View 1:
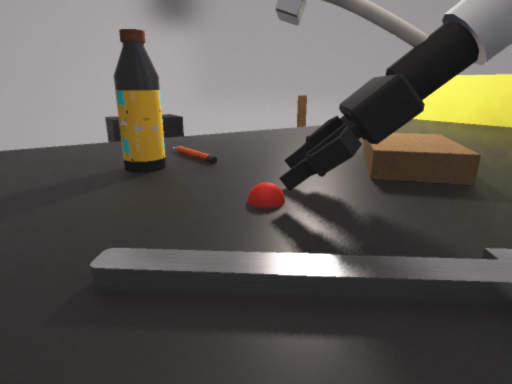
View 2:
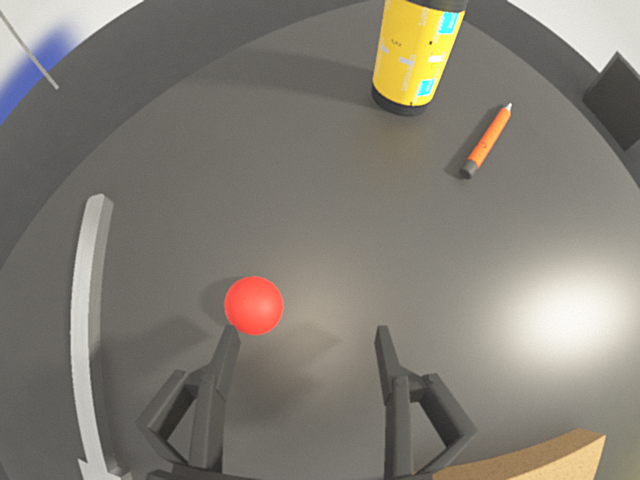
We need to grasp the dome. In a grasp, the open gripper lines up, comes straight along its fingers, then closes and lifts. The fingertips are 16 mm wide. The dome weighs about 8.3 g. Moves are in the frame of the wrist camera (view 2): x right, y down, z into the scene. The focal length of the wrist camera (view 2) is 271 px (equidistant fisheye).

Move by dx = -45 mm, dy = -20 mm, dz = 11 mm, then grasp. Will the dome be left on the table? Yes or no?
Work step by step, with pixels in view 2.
Open fingertips: (175, 292) and (294, 297)
Their height above the table: 17 mm
Way in: clear.
The fingers overlap it by 9 mm from their tips.
They meet a corner or a slope.
That's too steep for friction to hold.
Answer: Yes

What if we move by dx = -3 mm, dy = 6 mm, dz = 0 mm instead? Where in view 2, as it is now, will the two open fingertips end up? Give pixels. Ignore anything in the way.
(234, 343) and (370, 344)

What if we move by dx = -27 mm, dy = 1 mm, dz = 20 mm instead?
(208, 322) and (325, 326)

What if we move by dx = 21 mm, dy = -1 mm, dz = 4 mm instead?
(276, 331) and (410, 328)
